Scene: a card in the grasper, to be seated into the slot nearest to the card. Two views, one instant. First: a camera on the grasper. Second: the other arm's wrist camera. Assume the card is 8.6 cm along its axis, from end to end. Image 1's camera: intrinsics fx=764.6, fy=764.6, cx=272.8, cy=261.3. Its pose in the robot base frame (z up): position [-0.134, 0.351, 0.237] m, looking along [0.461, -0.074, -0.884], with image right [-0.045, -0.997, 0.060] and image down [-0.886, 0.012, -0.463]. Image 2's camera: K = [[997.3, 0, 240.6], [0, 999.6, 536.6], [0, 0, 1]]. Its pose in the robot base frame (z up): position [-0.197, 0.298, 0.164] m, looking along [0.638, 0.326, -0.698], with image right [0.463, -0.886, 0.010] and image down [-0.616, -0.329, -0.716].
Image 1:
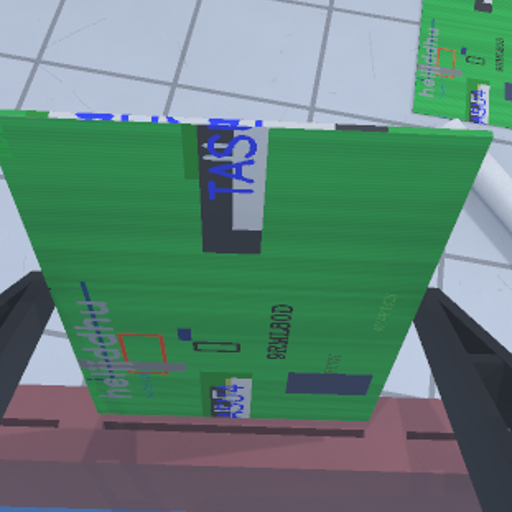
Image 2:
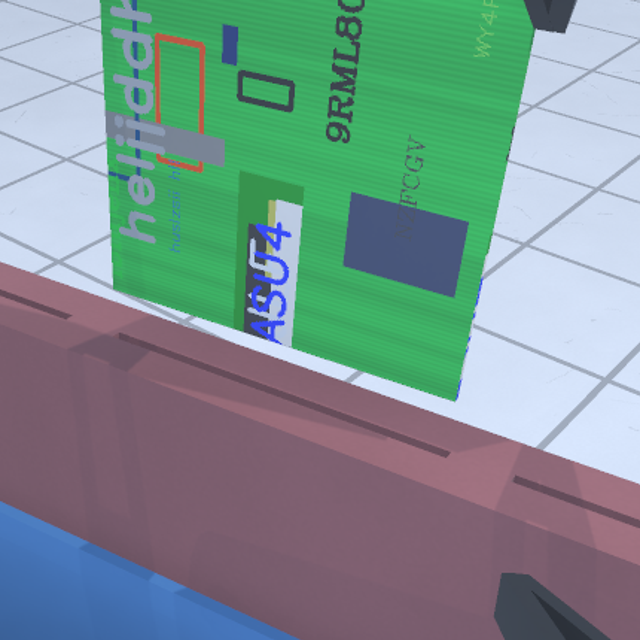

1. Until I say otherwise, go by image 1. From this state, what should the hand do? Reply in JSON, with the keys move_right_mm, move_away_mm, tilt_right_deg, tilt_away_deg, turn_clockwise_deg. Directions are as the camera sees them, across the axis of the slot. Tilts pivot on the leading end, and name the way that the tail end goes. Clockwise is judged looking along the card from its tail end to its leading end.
{"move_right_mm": 0.2, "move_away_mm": 0.0, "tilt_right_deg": 1, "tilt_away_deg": 0, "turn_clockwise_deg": 0}

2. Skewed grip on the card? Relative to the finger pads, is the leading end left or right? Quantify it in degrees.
right, 1°
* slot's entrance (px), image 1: [234, 429]
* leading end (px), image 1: [234, 416]
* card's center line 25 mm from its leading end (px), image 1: [235, 363]
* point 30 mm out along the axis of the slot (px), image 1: [237, 370]
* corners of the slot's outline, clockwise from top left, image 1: [106, 421], [361, 429], [361, 437], [105, 429]
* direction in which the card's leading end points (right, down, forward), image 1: [-0.05, 0.53, 0.85]
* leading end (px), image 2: [273, 341]
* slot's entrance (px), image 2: [270, 390]
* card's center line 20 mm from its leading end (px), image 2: [283, 198]
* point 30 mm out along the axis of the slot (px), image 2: [287, 182]
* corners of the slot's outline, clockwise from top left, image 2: [115, 337], [122, 333], [446, 450], [441, 456]
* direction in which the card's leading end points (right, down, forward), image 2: [-0.04, 0.76, 0.64]
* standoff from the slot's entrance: 0.0079 m
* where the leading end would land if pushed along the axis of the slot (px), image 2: [269, 390]
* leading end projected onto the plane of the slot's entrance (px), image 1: [233, 429]

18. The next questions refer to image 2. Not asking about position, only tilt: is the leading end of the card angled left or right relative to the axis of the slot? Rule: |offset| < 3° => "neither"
neither
